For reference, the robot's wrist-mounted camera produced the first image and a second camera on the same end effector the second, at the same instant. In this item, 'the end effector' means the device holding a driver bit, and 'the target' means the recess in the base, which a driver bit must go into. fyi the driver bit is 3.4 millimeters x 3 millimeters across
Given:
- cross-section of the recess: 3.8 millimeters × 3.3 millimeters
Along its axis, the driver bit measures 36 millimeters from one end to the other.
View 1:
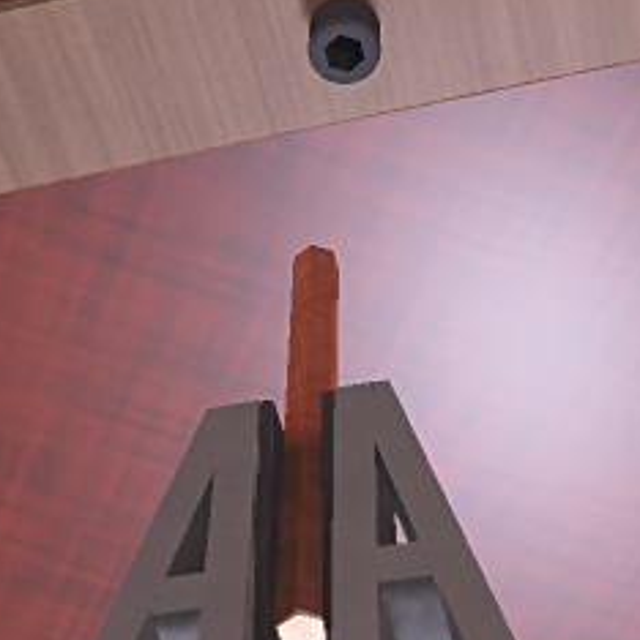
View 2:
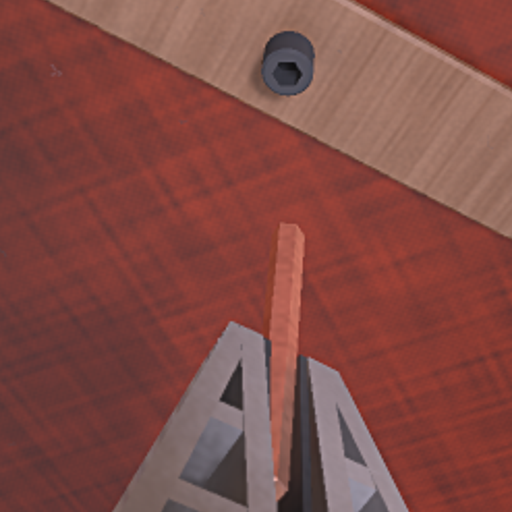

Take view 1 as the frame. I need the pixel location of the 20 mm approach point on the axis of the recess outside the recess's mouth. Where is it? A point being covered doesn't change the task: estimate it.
(343, 168)
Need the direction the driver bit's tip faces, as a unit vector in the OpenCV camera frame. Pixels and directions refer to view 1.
[0.02, -0.59, 0.80]
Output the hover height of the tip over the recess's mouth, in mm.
33 mm
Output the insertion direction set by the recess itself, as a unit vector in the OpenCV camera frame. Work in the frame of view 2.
[0.04, -0.66, 0.75]
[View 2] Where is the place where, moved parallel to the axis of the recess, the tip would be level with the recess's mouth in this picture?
(300, 81)
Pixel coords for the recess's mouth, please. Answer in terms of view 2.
(287, 74)
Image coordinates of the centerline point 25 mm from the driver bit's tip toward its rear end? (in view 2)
(274, 396)
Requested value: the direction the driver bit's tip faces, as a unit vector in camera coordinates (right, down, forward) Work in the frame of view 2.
[0.04, -0.66, 0.75]
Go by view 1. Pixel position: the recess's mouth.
(344, 53)
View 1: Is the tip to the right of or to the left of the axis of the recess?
left
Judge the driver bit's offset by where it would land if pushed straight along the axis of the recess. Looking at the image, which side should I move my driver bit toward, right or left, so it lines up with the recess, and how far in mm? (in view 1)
Right, 2 mm
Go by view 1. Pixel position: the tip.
(316, 262)
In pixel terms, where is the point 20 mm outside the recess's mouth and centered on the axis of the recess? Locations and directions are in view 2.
(278, 160)
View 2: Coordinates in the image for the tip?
(288, 234)
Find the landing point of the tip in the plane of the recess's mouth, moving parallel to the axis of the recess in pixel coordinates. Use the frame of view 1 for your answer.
(323, 58)
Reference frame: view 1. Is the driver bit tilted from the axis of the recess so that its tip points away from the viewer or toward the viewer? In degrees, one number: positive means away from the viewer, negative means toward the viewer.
0.0
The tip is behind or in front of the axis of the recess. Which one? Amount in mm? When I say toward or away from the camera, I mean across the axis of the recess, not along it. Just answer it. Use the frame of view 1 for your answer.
0 mm
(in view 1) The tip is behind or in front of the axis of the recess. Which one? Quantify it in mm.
0 mm
